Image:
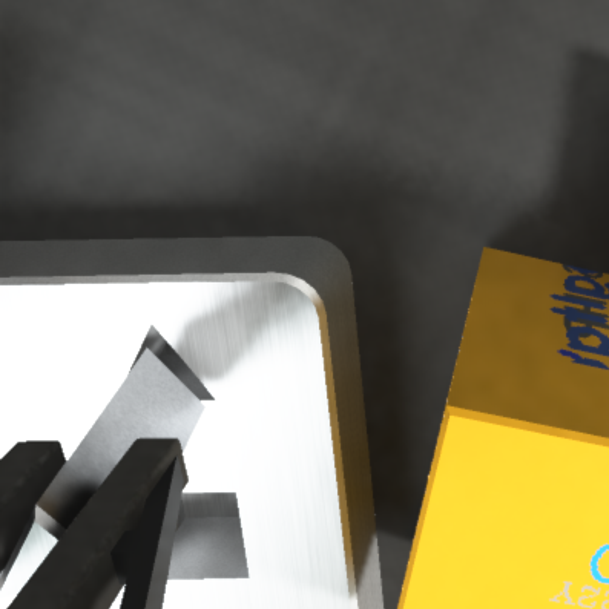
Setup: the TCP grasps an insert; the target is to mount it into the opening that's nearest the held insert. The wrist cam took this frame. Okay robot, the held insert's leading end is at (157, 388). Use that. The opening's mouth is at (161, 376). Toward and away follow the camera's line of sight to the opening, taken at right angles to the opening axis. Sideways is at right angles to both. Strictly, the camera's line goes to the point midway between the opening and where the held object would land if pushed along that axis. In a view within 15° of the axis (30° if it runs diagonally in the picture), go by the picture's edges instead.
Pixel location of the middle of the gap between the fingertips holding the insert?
(105, 459)
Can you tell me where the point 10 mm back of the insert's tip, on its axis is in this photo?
(125, 439)
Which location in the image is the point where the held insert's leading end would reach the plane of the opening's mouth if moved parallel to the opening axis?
(167, 377)
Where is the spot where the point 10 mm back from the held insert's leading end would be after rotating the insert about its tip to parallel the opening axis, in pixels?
(111, 439)
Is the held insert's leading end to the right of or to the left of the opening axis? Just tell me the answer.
Right
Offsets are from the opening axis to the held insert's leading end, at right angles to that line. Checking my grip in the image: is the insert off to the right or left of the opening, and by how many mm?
Right, 0.8 mm
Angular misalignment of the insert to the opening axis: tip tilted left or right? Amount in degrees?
8° left
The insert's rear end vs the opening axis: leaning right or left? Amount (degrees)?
8° right
